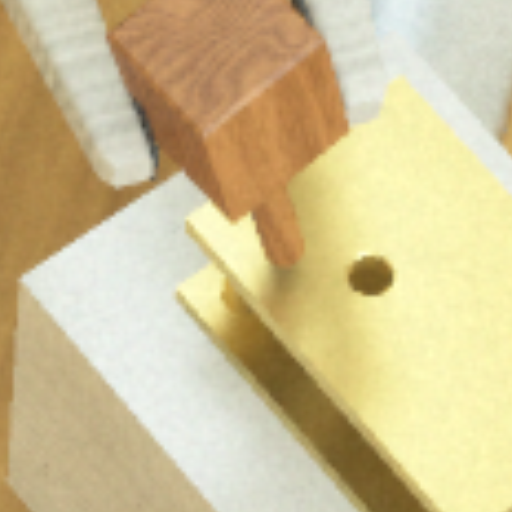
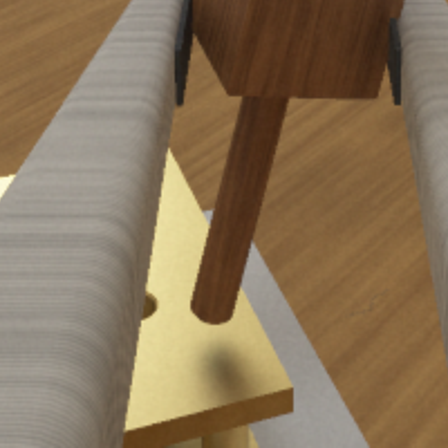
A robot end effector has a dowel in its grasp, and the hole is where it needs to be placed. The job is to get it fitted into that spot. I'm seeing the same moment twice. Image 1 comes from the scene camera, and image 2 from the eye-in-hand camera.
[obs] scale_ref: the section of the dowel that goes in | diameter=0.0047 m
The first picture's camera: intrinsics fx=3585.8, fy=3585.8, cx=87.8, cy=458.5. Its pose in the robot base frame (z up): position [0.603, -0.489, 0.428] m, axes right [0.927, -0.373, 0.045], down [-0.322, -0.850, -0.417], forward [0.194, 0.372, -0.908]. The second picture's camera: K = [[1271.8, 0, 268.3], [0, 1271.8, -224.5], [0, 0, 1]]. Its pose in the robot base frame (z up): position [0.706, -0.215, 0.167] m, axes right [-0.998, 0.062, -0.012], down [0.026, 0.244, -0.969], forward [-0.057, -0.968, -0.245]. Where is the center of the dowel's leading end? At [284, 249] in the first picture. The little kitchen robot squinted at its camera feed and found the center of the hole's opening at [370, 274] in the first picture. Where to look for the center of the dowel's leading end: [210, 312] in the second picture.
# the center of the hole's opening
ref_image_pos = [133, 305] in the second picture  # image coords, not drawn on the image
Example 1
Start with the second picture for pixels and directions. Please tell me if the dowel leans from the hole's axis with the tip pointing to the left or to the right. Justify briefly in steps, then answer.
Tip at [210, 312]
30 mm back along its center line: [275, 59]
If it were straight, that would be at [203, 50]
The difference has a component of 70.8 px to the right
At about 10.07 px/mm, that's 70.8 / 10.07 = 7.0 mm
Its top leans asin(7.0 / 30) = 13° that way, so its tip points to the left
Final answer: Left
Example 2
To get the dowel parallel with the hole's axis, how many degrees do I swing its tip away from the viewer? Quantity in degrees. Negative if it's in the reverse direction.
-2
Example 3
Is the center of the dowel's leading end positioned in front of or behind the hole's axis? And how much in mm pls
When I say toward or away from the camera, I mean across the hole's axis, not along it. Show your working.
The second picture: tip at [210, 312], hole at [133, 305]
The first picture: tip at [284, 249], hole at [370, 274]
Let g be the gap along the axis, d the offset away from the second picture's camera, and s the offset to the right in the second picture
s ≈ 8.2 mm
In the second picture it looks -1.4 mm out along the axis: 0.8 g + 0.59 d - 0.02 s = -1.4
In the first picture it looks 0.4 mm out along the axis: 0.48 g - 0.69 d - 0.54 s = 0.4
Solving: g = 2.4 mm, d = -5.3 mm
Final answer: 5.3 mm in front
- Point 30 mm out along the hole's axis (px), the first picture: [404, 139]
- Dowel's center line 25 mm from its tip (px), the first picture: [252, 151]
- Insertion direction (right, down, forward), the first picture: [-0.04, 0.42, 0.91]
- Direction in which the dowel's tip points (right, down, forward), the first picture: [0.18, 0.35, 0.92]
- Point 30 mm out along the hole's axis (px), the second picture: [122, 53]
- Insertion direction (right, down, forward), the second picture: [0.01, 0.97, 0.25]
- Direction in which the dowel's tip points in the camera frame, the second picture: [-0.23, 0.94, 0.25]
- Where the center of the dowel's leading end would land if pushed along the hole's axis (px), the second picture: [211, 332]
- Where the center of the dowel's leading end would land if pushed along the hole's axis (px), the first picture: [282, 260]
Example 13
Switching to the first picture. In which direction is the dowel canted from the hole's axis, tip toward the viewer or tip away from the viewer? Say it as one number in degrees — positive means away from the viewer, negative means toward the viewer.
7
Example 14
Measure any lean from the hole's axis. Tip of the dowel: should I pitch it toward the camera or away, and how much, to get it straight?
Toward, 7°
